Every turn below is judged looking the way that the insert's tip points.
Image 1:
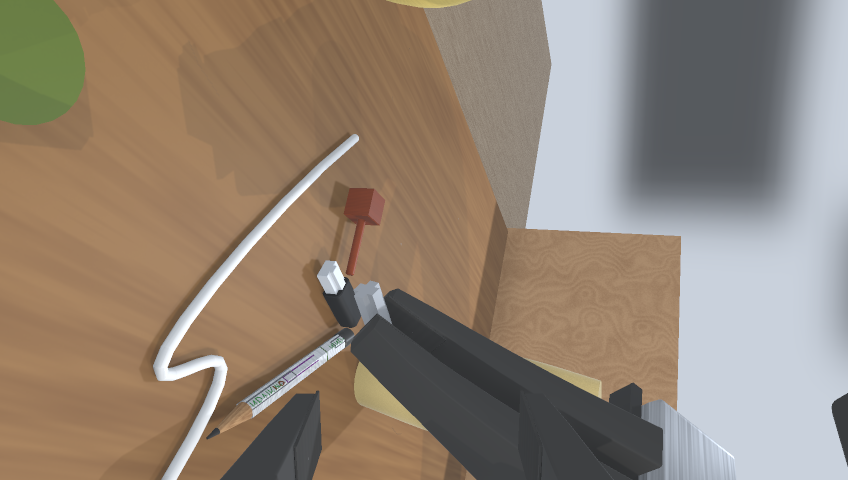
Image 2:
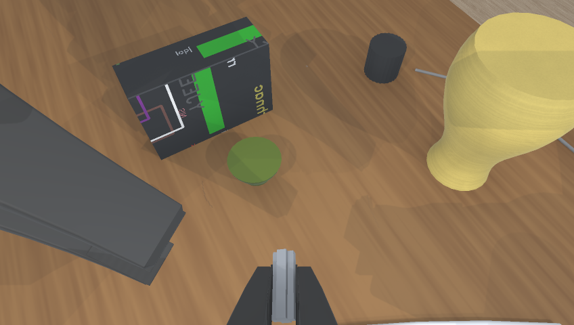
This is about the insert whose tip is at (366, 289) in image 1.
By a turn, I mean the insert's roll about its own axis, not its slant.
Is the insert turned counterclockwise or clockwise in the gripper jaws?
counterclockwise
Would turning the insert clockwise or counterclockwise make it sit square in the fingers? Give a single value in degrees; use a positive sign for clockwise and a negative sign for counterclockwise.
15.2
